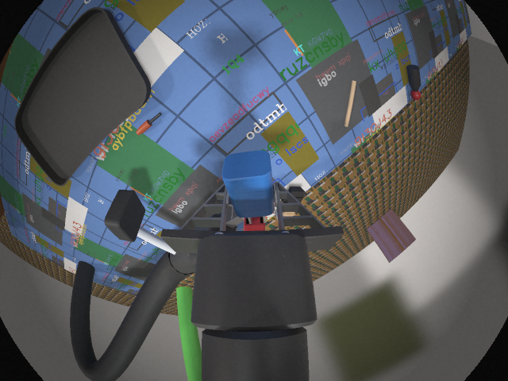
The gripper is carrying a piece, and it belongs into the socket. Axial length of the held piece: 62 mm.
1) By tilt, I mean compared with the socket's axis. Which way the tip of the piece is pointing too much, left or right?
It points too much to the right.
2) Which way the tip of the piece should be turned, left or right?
It should be turned to the left.
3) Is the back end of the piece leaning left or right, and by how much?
Left, 8°
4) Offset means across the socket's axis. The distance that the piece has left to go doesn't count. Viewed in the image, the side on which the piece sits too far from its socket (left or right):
Right
